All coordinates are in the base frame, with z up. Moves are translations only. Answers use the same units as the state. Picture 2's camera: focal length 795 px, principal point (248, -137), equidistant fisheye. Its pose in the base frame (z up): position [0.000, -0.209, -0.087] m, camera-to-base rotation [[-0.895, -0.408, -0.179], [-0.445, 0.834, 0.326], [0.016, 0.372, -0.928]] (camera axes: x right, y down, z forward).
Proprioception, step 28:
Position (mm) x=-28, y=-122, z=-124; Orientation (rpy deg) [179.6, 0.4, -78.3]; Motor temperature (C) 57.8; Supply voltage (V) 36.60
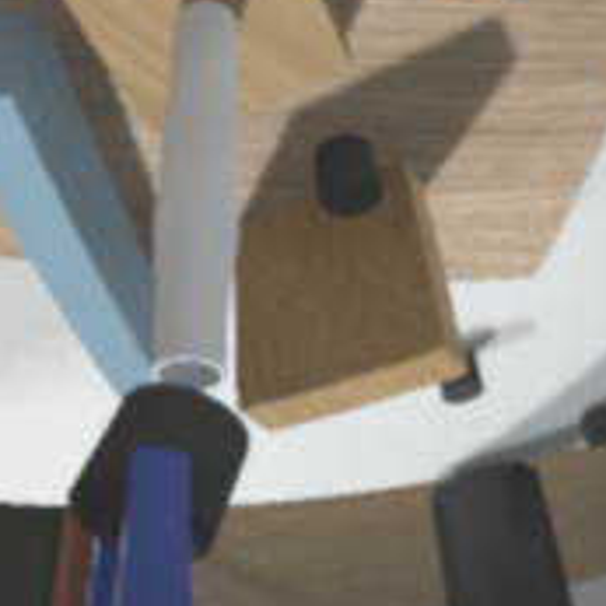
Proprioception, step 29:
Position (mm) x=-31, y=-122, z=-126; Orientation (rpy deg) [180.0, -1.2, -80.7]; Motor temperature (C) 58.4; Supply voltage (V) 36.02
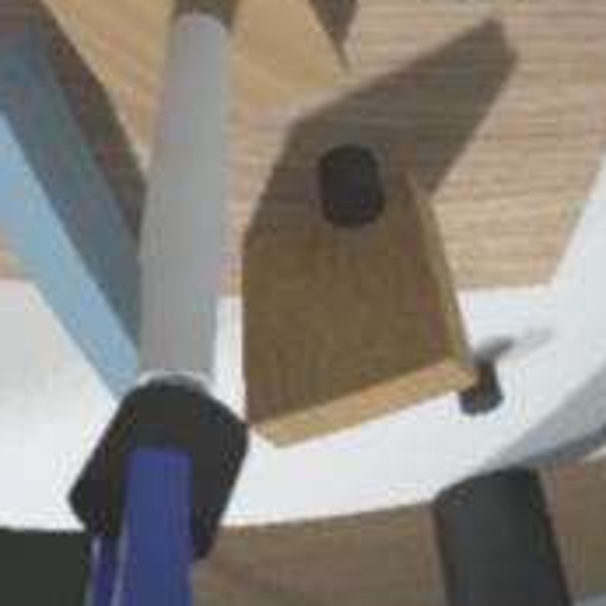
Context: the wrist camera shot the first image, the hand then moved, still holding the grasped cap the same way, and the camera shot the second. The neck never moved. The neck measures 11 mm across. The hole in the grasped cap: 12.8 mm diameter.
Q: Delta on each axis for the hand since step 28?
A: x=-3, y=0, z=-2
